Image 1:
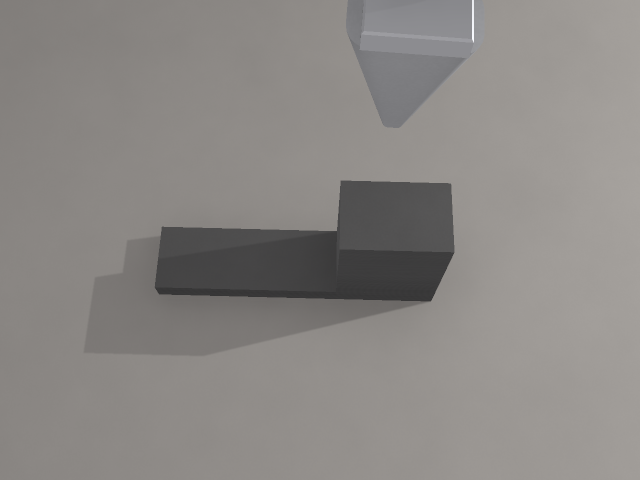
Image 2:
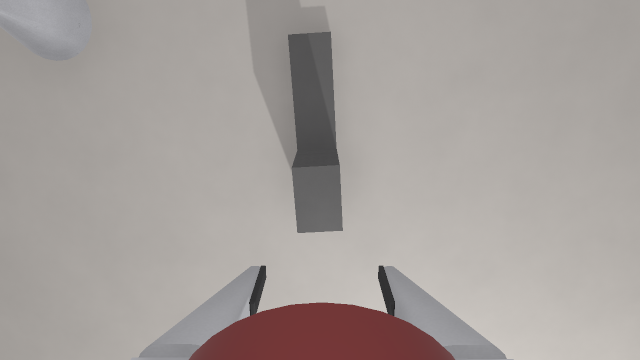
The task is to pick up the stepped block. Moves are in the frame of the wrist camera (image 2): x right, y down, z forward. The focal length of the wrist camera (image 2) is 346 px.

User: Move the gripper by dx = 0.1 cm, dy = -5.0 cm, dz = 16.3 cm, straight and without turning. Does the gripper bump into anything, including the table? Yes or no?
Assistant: Yes

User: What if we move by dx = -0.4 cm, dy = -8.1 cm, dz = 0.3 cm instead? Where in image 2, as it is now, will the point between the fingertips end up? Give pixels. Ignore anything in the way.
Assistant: (310, 63)

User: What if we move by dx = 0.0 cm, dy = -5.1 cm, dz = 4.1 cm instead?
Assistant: (321, 148)
